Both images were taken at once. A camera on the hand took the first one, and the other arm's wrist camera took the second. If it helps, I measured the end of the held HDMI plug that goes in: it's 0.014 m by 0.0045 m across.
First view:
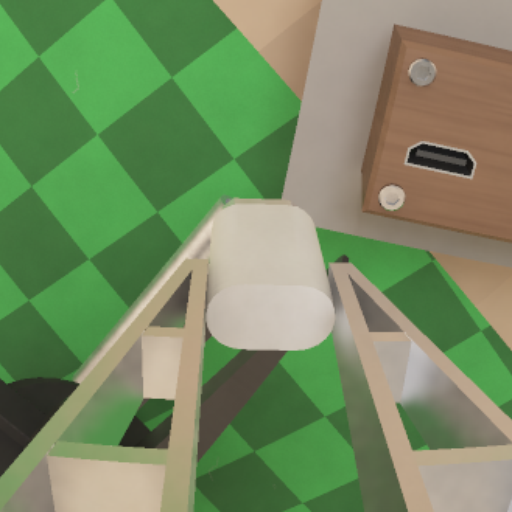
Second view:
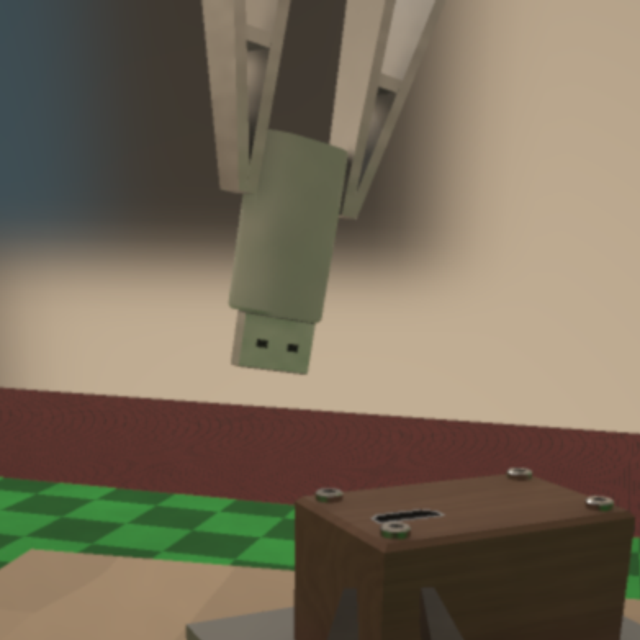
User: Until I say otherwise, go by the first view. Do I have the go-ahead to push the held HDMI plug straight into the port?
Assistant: No. Swing the held HDMI plug's rear end 9 degrees left and 2 degrees closer to the camera, pivoting on its tip. Twist it 8 degrees clockwise, as seen from its rear end. Shift the held HDMI plug 34.9 mm right. Then guide it straight in.
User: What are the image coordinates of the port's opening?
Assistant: (441, 158)
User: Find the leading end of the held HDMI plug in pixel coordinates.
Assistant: (261, 210)
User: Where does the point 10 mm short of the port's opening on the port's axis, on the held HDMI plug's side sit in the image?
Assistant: (447, 172)
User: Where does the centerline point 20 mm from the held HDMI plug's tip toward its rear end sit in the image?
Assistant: (265, 261)
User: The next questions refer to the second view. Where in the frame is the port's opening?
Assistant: (405, 515)
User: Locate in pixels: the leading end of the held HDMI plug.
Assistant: (266, 369)
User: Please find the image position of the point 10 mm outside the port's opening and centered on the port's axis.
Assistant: (407, 467)
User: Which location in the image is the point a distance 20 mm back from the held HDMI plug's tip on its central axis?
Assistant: (284, 248)
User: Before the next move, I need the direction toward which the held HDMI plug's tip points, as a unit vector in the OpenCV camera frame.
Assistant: [-0.17, 0.95, 0.27]
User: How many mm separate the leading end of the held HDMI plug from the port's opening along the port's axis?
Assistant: 32.0 mm
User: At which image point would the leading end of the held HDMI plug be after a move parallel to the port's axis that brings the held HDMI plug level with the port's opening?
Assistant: (267, 546)
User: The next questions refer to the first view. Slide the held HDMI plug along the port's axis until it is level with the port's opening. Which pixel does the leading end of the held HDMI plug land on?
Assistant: (280, 158)
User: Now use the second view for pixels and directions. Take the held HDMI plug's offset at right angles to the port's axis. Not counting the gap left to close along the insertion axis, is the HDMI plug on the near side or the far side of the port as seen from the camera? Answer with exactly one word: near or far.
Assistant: near
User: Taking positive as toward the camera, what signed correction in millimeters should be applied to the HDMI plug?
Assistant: -22.6 mm
